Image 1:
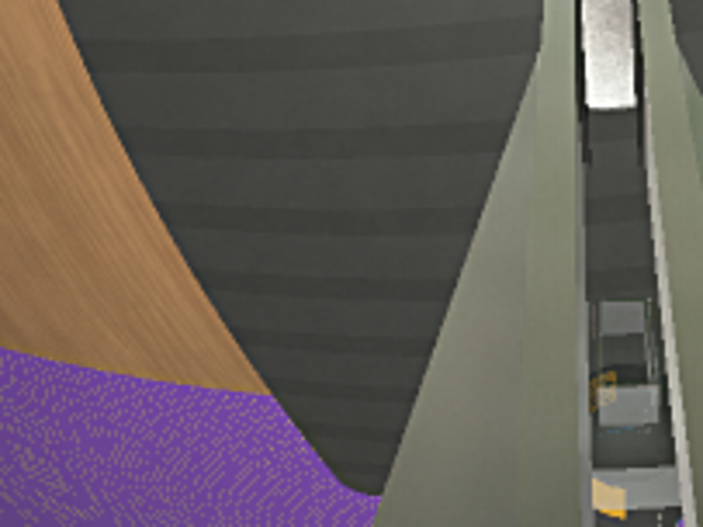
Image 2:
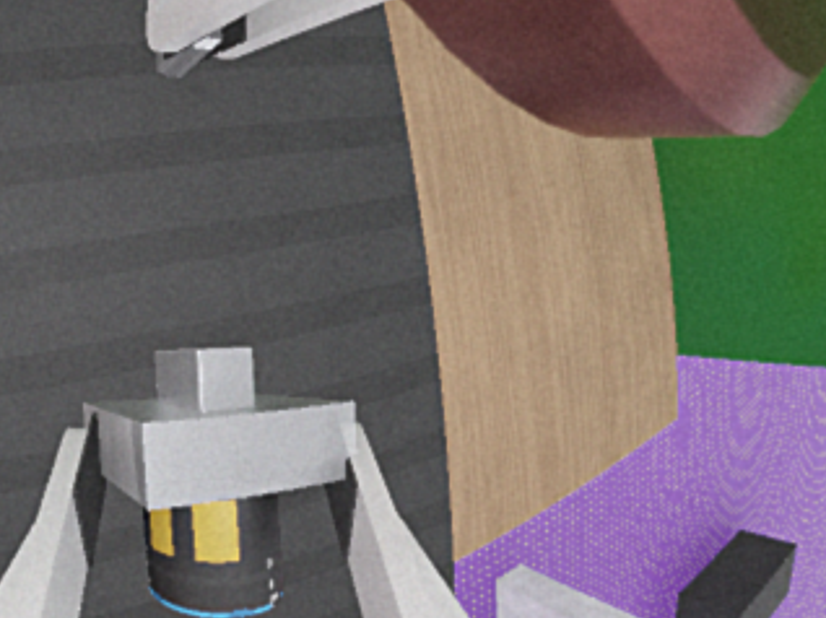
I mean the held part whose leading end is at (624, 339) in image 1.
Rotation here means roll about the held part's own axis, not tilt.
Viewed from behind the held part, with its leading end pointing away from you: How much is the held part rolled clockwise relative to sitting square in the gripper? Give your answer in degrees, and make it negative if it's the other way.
22
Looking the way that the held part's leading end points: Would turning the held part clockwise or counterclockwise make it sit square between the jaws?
Counterclockwise
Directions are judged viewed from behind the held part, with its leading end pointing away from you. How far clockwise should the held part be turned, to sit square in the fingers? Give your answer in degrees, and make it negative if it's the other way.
-22
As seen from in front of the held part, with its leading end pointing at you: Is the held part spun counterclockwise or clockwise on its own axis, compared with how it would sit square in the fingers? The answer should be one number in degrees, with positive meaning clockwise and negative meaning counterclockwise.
-22
